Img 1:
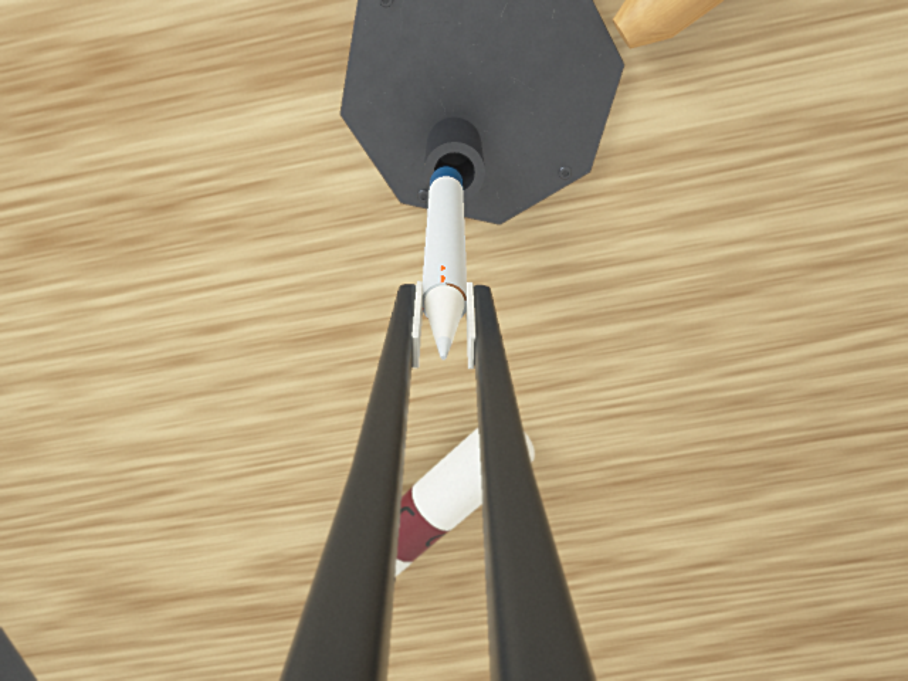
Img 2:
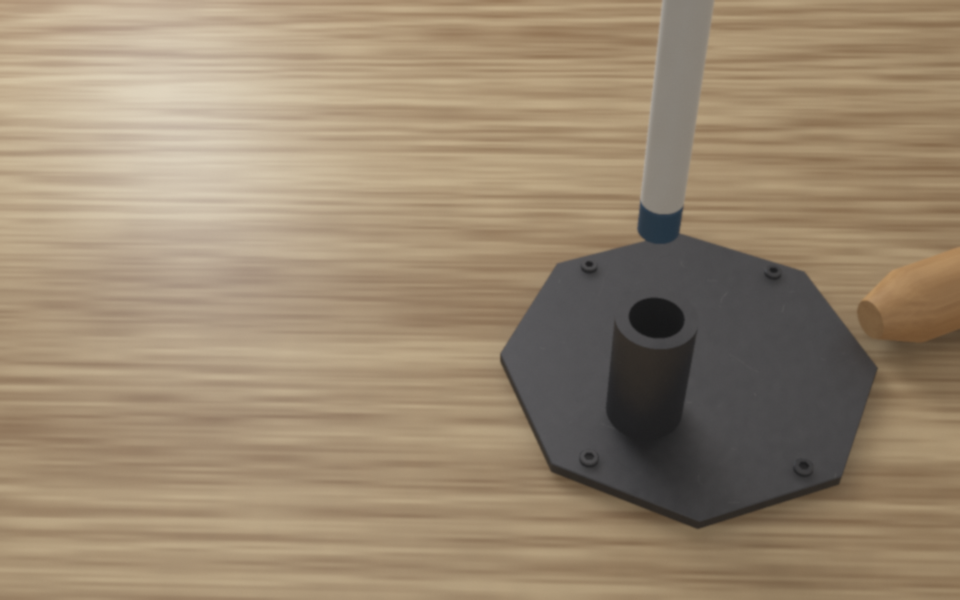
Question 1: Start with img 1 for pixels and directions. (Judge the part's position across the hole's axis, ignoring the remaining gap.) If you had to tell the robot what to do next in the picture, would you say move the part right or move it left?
I'd say move it right.
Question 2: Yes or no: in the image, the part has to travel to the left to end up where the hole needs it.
No
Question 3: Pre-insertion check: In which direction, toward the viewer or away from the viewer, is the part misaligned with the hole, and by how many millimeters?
Toward the viewer, 4.2 mm
